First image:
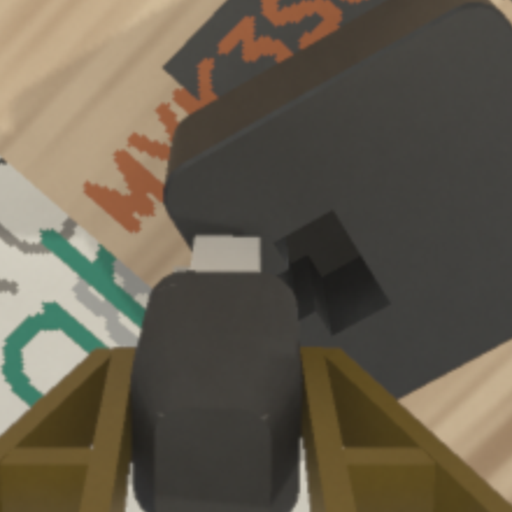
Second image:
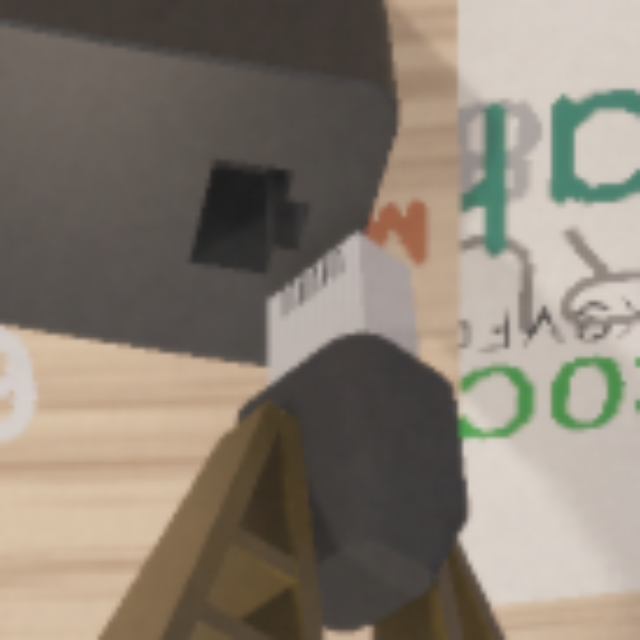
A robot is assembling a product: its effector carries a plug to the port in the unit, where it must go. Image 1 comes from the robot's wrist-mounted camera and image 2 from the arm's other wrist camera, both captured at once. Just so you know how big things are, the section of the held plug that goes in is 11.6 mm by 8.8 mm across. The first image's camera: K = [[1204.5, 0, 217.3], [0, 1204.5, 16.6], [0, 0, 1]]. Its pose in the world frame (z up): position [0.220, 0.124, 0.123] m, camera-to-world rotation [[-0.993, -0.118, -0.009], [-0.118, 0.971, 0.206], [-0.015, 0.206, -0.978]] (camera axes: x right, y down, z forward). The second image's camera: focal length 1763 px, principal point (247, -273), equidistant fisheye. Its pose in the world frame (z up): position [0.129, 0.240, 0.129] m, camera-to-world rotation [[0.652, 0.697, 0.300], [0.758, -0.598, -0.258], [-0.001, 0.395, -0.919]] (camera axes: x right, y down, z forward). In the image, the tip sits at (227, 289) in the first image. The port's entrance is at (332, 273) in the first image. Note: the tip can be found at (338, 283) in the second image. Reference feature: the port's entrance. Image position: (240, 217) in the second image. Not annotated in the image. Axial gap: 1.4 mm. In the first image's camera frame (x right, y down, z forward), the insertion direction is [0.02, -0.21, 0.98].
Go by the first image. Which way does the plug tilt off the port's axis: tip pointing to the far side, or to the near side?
Far side
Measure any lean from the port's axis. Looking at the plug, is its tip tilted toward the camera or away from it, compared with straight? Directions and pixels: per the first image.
away
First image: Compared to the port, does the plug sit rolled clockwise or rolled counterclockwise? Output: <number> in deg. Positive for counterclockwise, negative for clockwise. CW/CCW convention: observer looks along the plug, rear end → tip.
-31
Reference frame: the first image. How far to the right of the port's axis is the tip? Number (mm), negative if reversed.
-11
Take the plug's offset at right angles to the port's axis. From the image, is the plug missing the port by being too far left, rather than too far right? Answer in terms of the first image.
Yes
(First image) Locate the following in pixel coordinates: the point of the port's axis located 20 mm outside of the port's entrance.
(350, 368)
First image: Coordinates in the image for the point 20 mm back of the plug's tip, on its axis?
(220, 381)
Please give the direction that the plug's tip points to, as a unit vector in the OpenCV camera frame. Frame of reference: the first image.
[0.04, -0.18, 0.98]
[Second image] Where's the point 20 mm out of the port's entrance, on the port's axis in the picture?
(239, 374)
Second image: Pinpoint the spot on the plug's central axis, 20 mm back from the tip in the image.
(347, 448)
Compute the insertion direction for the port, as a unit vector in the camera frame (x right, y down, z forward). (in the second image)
[0.00, -0.40, 0.92]
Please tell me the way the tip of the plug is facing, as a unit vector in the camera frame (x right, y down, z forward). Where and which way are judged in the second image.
[0.00, -0.43, 0.90]
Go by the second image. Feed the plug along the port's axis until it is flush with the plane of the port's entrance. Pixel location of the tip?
(337, 272)
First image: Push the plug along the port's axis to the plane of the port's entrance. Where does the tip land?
(227, 283)
